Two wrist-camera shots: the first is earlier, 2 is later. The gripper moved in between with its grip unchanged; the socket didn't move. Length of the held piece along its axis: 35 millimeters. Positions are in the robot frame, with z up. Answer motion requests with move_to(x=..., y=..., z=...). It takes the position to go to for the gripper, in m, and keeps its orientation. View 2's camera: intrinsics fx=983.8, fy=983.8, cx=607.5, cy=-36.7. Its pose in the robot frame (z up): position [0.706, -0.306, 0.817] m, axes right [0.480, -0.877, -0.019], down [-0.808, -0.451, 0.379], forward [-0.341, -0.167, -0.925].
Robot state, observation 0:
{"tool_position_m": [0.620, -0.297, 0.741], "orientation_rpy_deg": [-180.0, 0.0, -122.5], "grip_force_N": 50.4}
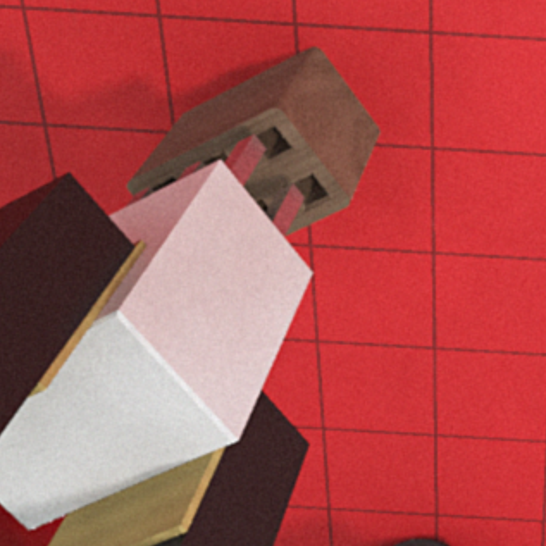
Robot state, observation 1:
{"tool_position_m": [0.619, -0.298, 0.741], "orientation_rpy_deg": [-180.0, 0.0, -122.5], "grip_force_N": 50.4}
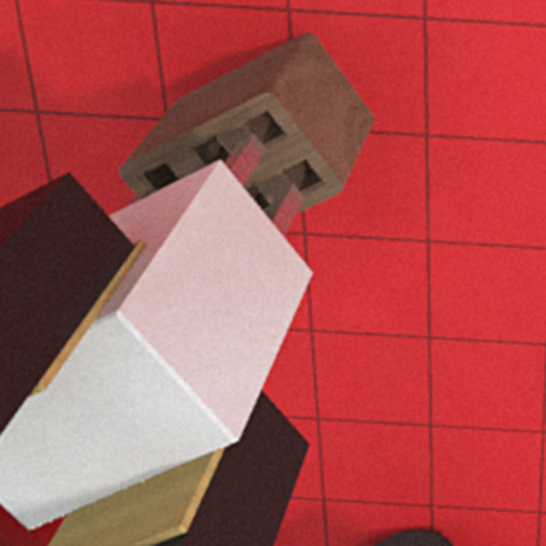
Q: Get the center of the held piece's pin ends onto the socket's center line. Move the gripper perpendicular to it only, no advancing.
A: move_to(x=0.619, y=-0.298, z=0.741)
